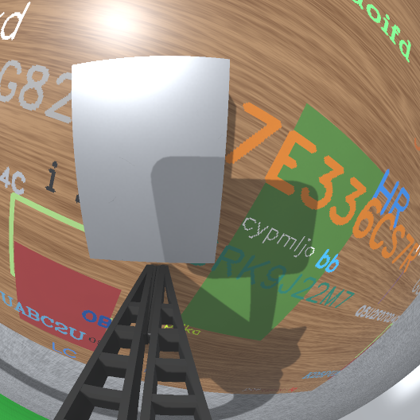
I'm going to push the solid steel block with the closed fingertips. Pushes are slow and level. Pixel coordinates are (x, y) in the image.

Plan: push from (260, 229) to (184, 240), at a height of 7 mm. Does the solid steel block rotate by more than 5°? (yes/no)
yes
